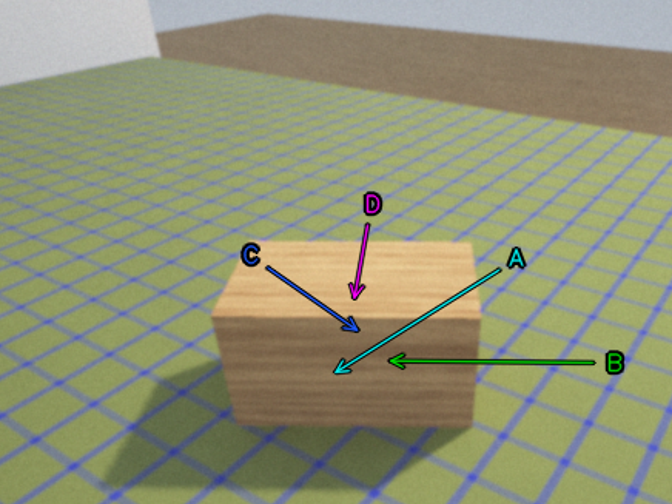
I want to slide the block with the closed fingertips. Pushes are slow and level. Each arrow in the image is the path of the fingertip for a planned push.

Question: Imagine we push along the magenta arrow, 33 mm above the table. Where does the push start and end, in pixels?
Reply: From (367, 224) to (354, 297)

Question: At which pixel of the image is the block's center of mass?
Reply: (357, 331)

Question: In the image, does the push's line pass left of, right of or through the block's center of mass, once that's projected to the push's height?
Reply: Through it

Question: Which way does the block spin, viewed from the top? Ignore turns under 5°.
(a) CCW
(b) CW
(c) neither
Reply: c
